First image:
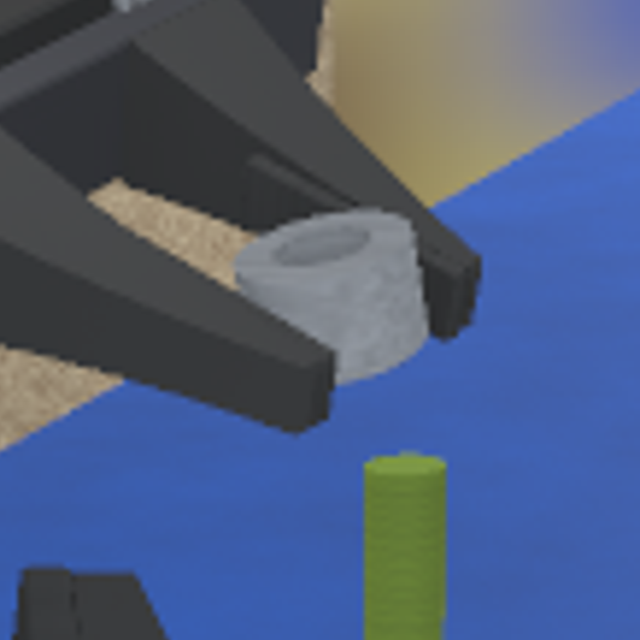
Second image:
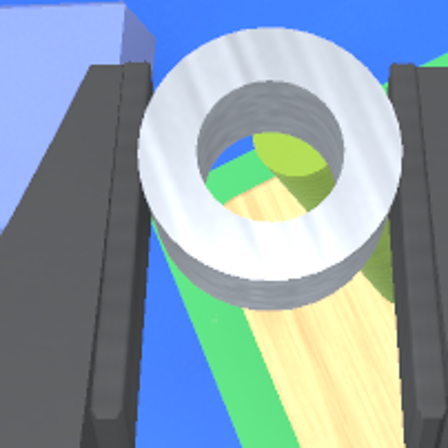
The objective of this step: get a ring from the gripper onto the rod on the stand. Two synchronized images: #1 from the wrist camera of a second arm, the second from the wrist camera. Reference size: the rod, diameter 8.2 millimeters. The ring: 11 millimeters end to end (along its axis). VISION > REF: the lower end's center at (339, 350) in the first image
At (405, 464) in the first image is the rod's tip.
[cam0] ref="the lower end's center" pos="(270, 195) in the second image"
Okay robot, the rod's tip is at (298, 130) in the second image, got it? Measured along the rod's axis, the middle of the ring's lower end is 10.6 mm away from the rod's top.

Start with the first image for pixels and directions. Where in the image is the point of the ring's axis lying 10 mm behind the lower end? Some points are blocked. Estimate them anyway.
(323, 257)

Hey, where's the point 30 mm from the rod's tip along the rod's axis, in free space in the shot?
(407, 159)

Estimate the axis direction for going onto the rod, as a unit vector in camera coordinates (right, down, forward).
[0.07, 0.93, 0.36]

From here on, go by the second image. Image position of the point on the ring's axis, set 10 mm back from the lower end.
(270, 155)

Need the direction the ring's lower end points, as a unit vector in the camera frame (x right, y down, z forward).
[-0.04, 0.29, 0.96]

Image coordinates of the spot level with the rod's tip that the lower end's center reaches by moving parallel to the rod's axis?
(301, 227)

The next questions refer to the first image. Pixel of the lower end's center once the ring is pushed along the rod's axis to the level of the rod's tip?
(340, 452)

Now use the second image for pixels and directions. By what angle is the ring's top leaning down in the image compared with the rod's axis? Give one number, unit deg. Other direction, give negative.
-1

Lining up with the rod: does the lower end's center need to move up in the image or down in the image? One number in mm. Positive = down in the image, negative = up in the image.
-8.6

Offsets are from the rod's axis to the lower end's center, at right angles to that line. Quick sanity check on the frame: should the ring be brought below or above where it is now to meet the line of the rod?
Above

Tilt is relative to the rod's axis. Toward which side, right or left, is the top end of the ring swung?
right

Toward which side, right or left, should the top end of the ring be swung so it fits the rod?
left

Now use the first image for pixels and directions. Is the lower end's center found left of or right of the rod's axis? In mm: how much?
left, 6.6 mm

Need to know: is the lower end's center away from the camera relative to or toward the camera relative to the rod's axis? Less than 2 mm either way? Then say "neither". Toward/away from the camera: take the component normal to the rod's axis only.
away

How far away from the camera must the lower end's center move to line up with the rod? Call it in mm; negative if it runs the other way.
-5.5
